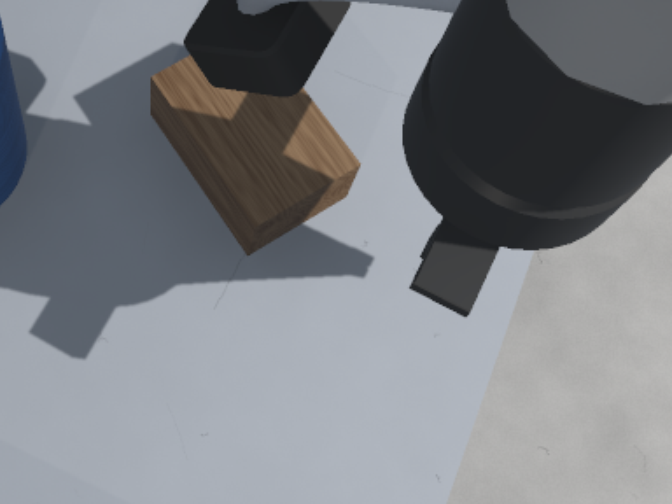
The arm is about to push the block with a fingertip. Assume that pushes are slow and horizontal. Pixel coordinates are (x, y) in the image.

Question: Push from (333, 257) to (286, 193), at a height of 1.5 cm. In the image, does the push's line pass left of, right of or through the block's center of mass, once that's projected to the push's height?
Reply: Through it

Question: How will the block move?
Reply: It slides along with almost no turn.
